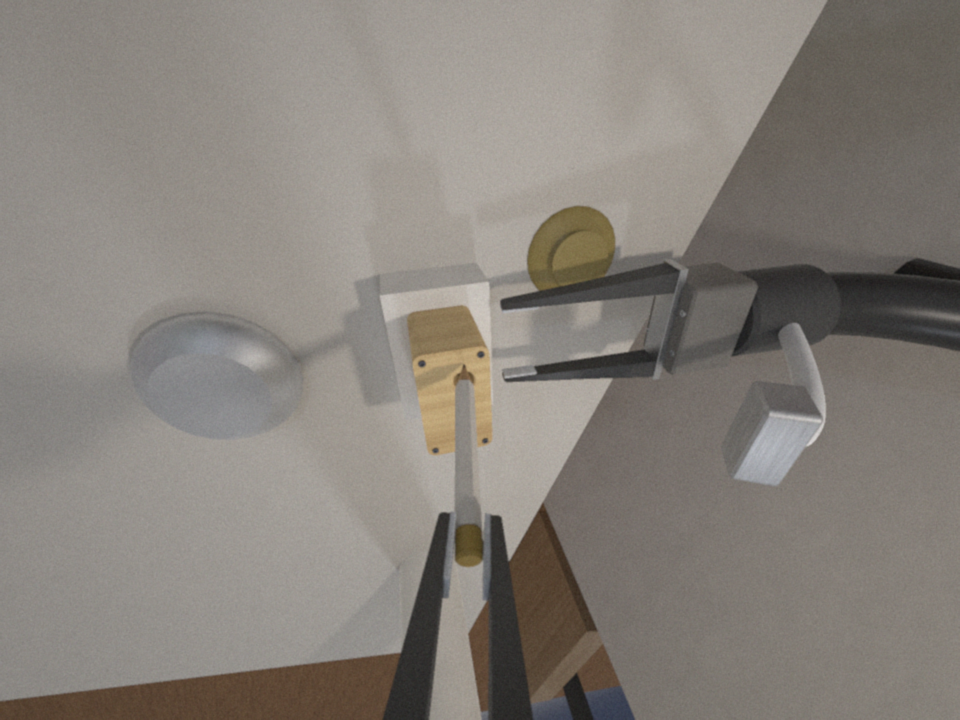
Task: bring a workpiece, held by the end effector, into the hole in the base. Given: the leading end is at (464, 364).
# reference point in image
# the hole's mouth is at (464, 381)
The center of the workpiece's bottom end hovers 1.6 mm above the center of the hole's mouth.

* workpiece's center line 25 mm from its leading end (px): (464, 392)
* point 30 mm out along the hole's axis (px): (474, 412)
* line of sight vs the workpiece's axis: 37 degrees
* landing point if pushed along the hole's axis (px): (463, 363)
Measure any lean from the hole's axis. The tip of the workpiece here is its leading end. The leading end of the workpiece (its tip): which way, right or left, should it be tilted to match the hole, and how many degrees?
Left, 10°
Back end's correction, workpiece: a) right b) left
a
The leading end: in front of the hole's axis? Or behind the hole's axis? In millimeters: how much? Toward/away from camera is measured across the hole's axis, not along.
in front, 13.2 mm
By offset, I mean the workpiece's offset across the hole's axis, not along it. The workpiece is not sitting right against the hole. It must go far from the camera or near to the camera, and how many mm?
Far from the camera, by 13.2 mm.
